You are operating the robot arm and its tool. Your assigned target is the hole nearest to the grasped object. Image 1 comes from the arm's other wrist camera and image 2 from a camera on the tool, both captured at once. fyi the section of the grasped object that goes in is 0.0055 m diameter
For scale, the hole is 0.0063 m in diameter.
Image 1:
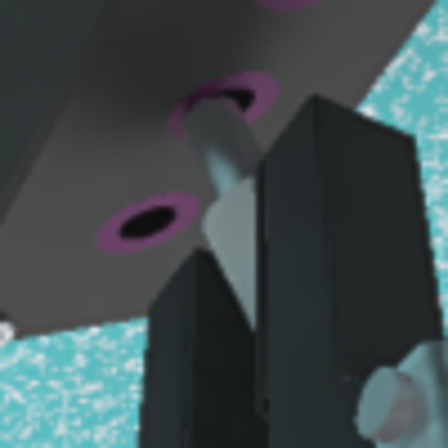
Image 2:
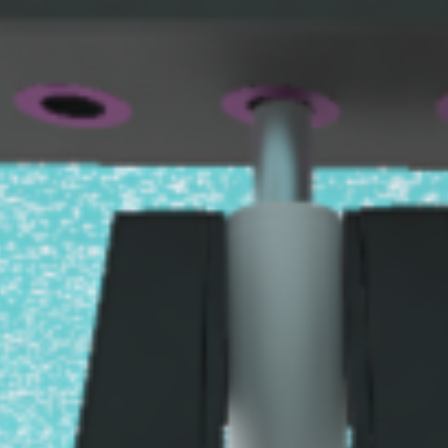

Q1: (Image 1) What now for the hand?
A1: Swing the grasped object's back end 4° left and 4° farther from the camera, pivoting on its tip. Move the grasped object 1.6 mm right and 1.8 mm farther from the camera. Then slide it straight in.
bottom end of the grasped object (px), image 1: (205, 110)
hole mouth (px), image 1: (223, 106)
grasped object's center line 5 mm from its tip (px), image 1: (228, 153)
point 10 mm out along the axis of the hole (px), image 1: (264, 198)
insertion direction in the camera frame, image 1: [-0.38, -0.83, 0.42]
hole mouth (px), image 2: (280, 107)
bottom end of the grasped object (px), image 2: (281, 104)
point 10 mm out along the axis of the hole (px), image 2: (272, 211)
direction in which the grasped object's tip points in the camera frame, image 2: [-0.02, -0.95, 0.32]
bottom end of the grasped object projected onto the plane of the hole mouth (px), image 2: (282, 98)
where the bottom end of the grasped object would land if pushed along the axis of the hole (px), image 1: (203, 105)
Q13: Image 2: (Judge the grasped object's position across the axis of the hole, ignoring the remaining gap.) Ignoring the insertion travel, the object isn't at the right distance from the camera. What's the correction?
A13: Move it farther from the camera.
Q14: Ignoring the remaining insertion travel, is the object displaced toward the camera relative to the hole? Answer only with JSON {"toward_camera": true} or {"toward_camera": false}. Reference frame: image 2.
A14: {"toward_camera": true}
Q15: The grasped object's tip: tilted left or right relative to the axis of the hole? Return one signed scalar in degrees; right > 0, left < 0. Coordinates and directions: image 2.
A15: -5
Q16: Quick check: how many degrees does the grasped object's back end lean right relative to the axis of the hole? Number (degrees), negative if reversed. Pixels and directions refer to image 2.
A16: 5
